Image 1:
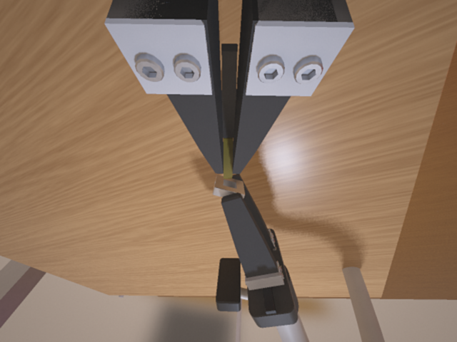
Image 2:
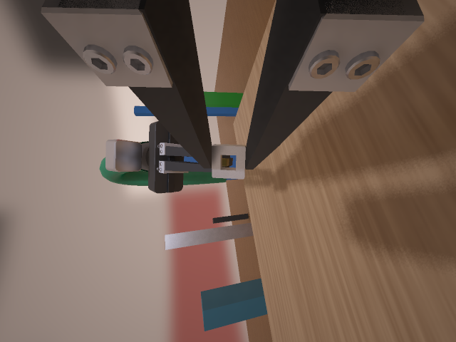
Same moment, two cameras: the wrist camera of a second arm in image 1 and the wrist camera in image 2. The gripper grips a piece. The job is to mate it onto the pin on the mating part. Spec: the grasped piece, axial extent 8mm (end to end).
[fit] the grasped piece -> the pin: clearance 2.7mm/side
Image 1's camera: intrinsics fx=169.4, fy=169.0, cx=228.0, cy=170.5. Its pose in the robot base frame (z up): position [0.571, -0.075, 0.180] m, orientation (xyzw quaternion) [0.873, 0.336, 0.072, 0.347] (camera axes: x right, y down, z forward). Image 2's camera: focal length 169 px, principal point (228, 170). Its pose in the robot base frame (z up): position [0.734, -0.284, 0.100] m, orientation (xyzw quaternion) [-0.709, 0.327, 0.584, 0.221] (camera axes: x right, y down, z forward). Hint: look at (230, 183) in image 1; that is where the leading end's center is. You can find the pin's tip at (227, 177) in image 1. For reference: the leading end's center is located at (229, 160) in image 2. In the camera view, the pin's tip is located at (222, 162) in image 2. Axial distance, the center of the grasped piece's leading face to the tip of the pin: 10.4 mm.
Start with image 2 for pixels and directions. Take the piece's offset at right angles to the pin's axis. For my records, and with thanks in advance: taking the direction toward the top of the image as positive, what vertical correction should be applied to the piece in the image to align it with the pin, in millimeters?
-2 mm

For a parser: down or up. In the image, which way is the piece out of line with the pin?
up

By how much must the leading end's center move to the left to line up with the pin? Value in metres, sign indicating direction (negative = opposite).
+0.007

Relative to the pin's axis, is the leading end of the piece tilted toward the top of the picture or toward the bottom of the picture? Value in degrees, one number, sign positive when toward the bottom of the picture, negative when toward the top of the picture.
-14.8

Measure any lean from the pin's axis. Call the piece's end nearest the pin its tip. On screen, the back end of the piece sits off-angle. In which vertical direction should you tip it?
Up
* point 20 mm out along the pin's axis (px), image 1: (227, 196)
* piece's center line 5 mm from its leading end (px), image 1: (228, 188)
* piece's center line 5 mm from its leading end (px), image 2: (228, 161)
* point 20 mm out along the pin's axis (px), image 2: (220, 162)
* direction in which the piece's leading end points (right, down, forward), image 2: [0.11, -0.32, 0.94]
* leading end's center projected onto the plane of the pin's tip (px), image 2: (229, 160)
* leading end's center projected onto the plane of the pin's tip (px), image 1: (230, 174)
